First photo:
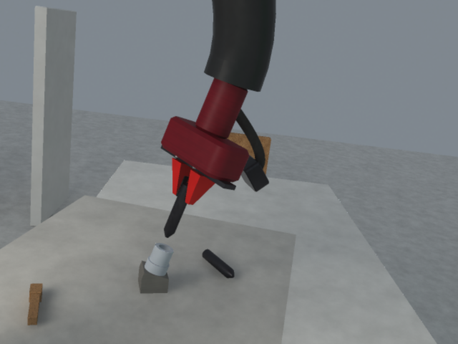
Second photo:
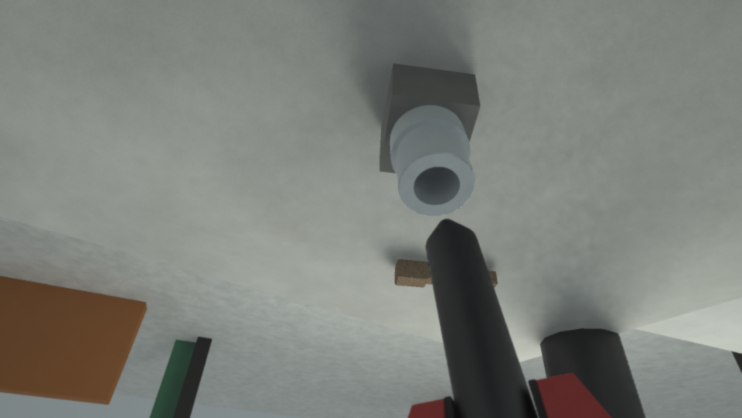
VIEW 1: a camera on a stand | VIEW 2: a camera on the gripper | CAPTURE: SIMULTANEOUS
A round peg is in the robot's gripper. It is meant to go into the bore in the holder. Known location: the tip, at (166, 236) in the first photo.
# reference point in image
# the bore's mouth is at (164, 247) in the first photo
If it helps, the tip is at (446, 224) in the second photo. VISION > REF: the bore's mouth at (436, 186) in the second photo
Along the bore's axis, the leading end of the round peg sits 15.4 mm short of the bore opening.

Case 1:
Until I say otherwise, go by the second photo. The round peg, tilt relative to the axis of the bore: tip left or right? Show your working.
Tip at (446, 224)
50 mm back along its center line: (485, 374)
If it were straight, that would be at (477, 372)
The difference has a component of 7.5 px right
At about 4.76 px/mm, that's 7.5 / 4.76 = 1.6 mm
Its tail end leans asin(1.6 / 50) = 2° that way, so its tip points left
Answer: left

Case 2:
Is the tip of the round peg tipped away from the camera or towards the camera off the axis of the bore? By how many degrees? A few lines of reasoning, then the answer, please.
Tip at (446, 224)
50 mm back along its center line: (485, 374)
If it were straight, that would be at (477, 372)
The difference has a component of 3.6 px away from the camera
At about 2.6 px/mm, that's 3.6 / 2.6 = 1.4 mm
Its tail end leans asin(1.4 / 50) = 2° that way, so its tip points towards the camera
Answer: towards, 2°

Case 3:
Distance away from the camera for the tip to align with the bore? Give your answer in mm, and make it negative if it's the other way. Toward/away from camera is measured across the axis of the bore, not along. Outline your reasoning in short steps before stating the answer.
The second photo: tip at (446, 224), bore at (436, 186)
The first photo: tip at (166, 236), bore at (164, 247)
Let g be the gap along the axis, d the offset away from the second photo's camera, and s the offset to the right in the second photo
s ≈ 0.5 mm
In the second photo it looks 12.2 mm out along the axis: 0.57 g + 0.82 d = 12.2
In the first photo it looks 13.4 mm out along the axis: 0.93 g - 0.23 d - 0.28 s = 13.4
Solving: g = 15.6 mm, d = 4.1 mm
Answer: -4.1
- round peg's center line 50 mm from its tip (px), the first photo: (181, 202)
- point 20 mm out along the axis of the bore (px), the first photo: (170, 234)
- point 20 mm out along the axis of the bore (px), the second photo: (444, 224)
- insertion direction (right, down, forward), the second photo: [0.01, -0.60, 0.80]
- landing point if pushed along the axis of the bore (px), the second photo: (440, 196)
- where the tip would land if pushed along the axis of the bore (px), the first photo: (162, 247)

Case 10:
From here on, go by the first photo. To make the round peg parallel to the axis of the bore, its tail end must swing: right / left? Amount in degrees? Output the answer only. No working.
0°

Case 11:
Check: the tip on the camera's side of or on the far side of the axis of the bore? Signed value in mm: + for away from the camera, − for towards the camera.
-3.0

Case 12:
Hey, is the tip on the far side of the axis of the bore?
no
